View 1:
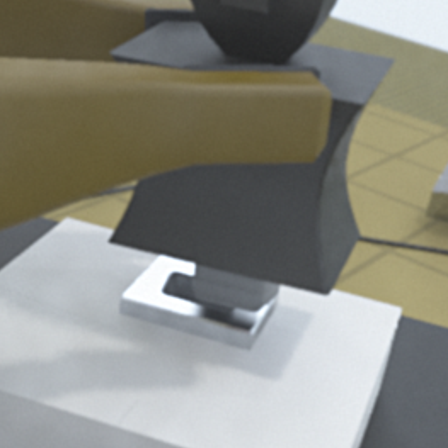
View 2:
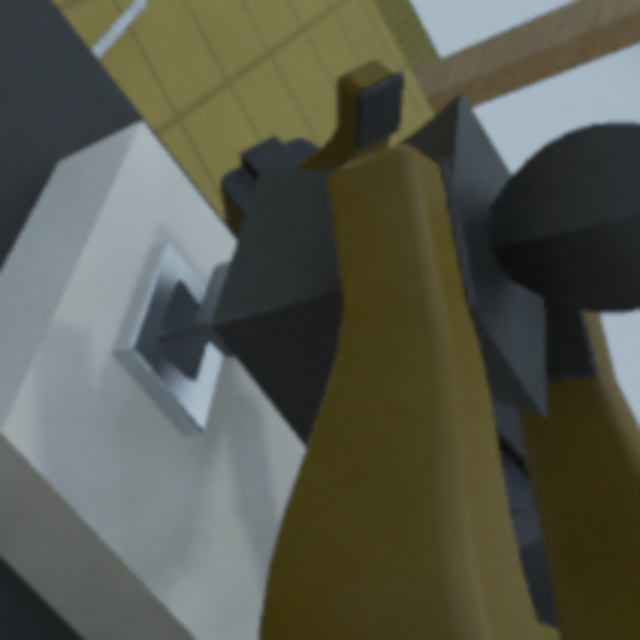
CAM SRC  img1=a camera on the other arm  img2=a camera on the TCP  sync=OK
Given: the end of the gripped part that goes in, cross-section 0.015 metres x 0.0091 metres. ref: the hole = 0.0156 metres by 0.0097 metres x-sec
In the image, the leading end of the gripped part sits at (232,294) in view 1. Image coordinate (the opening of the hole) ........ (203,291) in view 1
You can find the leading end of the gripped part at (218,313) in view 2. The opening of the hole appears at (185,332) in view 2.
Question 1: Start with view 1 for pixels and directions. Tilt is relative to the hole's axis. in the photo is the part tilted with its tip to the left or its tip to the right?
right

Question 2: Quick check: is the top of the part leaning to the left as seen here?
Yes.

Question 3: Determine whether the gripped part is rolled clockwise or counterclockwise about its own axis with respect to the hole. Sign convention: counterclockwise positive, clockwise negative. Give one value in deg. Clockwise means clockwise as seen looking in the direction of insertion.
0

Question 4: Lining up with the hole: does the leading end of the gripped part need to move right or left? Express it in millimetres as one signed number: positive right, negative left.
-5.3

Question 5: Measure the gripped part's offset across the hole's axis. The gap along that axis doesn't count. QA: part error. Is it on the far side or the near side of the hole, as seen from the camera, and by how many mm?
Near side, 4.4 mm

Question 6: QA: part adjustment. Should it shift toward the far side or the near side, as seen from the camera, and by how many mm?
Far side, 4.4 mm
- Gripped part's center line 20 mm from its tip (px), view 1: (244,187)
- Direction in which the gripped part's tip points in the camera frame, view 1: [-0.10, 0.79, 0.60]
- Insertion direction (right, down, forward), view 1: [-0.13, 0.80, 0.59]
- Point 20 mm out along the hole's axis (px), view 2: (307,297)
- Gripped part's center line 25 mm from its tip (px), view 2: (376,273)
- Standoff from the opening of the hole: 2.7 mm
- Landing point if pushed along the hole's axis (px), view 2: (204,317)
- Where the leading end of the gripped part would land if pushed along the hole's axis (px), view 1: (230,307)
